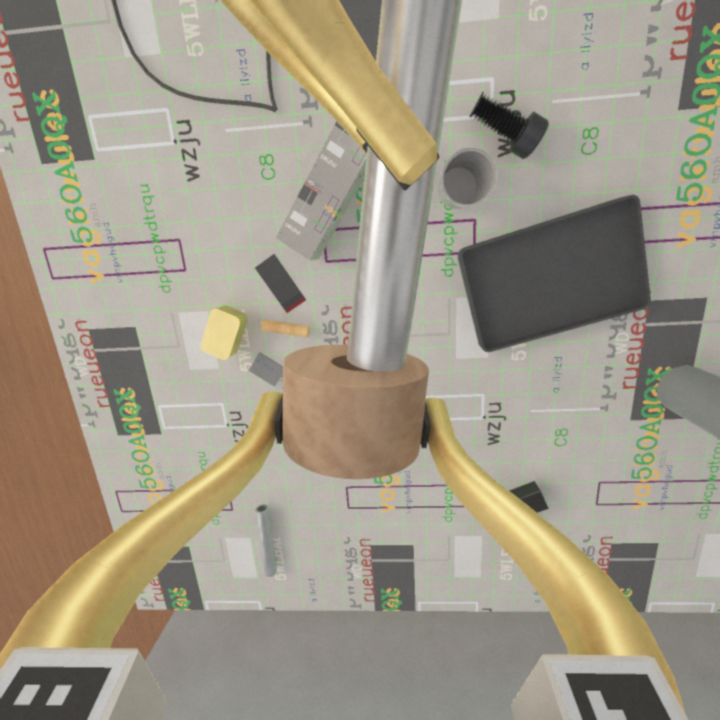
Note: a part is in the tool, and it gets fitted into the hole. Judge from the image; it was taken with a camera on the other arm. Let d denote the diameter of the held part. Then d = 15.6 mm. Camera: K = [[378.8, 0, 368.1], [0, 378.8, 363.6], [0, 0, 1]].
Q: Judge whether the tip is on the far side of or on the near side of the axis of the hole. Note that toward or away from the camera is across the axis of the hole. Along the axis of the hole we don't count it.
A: Near side

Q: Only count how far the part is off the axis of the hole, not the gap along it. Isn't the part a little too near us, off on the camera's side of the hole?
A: Yes

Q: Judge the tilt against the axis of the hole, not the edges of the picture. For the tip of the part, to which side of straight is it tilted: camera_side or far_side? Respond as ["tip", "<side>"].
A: ["tip", "far_side"]

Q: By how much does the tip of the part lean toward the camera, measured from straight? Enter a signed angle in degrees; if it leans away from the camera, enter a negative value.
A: -4°

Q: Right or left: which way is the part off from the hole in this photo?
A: It's off to the right.

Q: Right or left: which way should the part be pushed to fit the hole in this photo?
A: It should be pushed to the left.

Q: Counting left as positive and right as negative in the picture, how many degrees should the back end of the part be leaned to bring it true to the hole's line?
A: 3°

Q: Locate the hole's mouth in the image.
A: (359, 362)

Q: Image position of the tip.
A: (376, 360)

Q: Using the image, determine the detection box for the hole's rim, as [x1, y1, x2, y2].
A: [331, 354, 388, 371]

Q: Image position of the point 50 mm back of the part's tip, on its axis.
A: (403, 146)

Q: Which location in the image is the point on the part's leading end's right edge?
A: (405, 363)

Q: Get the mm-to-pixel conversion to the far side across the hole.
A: 1.0

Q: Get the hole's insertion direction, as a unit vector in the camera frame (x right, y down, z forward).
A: [-0.07, 0.96, 0.29]

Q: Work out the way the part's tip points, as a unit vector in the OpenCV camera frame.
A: [-0.11, 0.93, 0.35]

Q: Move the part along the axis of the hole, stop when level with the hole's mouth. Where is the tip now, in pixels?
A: (375, 369)
